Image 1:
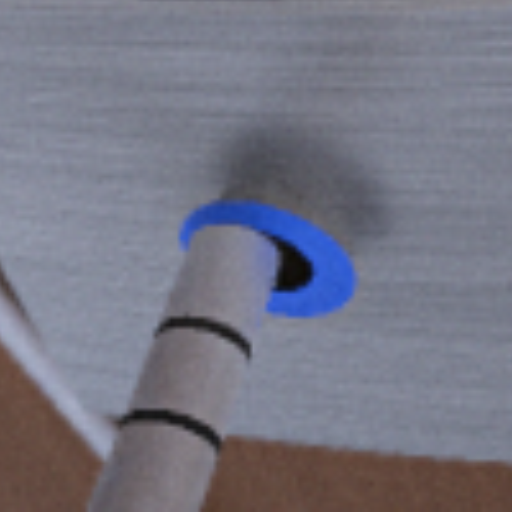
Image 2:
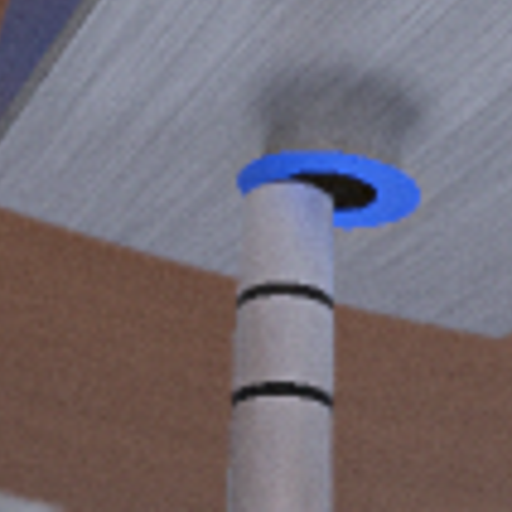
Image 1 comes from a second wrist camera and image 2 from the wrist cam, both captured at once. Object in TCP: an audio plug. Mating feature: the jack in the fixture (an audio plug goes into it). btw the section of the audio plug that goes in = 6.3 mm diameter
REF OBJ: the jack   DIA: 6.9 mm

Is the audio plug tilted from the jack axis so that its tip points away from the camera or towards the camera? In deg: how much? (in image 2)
6° away
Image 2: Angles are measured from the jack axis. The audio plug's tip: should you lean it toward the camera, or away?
toward
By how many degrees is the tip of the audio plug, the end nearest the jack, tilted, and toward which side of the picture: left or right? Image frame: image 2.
5° to the left
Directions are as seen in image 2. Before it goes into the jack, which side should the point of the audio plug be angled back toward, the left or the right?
It should be angled back toward the right.
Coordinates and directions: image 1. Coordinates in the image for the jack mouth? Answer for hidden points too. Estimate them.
(266, 261)
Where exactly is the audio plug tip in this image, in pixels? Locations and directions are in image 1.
(237, 242)
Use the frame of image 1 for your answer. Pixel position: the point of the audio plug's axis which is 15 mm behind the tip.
(177, 416)
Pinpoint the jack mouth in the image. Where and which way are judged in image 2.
(328, 191)
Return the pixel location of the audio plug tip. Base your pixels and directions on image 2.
(288, 194)
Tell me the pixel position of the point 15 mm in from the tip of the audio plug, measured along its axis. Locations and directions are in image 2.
(282, 380)
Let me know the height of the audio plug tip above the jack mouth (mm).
0.4
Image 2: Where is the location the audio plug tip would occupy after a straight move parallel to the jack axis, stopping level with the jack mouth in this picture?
(289, 188)
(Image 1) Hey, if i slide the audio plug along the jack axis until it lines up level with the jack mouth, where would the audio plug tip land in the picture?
(240, 237)
